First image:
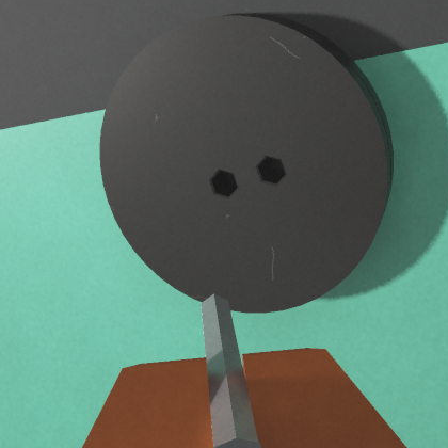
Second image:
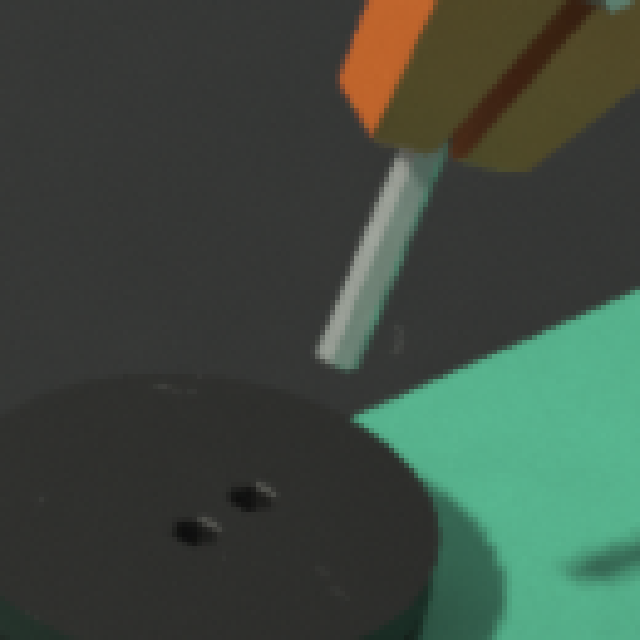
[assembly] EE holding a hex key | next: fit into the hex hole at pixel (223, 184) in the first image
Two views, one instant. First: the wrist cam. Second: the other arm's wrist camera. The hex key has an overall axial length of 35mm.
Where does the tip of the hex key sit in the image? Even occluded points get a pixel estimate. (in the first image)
(215, 309)

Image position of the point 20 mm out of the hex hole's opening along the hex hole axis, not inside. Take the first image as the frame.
(167, 230)

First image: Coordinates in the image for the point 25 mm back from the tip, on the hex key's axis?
(231, 415)

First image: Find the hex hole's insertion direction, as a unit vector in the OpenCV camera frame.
[0.35, -0.07, 0.93]

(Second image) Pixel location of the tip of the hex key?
(336, 363)

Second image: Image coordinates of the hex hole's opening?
(195, 530)

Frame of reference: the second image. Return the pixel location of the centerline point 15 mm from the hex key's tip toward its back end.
(410, 181)

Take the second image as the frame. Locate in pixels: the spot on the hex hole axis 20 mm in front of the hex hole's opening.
(219, 328)

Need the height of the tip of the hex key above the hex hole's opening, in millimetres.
20.3 mm

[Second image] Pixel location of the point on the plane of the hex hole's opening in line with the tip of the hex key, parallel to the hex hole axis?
(303, 570)

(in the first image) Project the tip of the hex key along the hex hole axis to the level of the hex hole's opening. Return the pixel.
(263, 246)

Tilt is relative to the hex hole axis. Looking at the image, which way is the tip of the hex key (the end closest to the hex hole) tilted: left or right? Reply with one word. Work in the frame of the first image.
left

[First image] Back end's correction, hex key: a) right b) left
b

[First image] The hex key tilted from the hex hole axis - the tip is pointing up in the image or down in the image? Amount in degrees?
Down, 8°

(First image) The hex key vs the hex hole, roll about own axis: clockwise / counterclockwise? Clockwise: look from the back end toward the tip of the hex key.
Clockwise

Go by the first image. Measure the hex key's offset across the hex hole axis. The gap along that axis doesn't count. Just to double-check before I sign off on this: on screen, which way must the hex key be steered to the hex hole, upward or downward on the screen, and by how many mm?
Upward, 8.2 mm

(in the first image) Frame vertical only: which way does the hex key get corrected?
Toward the top

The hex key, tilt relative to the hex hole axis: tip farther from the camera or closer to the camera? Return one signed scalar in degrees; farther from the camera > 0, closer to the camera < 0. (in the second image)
-19

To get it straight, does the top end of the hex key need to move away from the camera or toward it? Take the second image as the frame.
Toward
